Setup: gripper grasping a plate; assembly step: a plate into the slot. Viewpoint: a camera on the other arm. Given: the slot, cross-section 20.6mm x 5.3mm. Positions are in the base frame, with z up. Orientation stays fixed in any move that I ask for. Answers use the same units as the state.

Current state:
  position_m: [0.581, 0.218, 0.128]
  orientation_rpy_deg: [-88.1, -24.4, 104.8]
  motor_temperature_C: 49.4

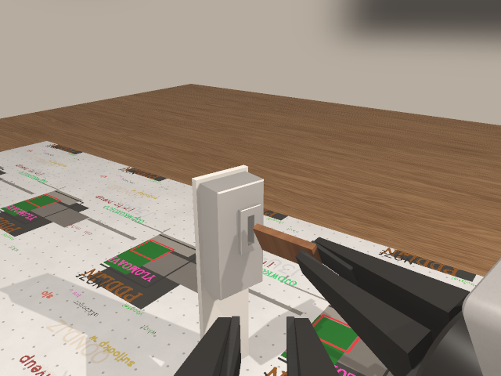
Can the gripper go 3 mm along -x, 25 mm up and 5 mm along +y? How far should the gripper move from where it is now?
[-0.003, 0.005, 0.025]
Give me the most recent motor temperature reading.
49.4 C
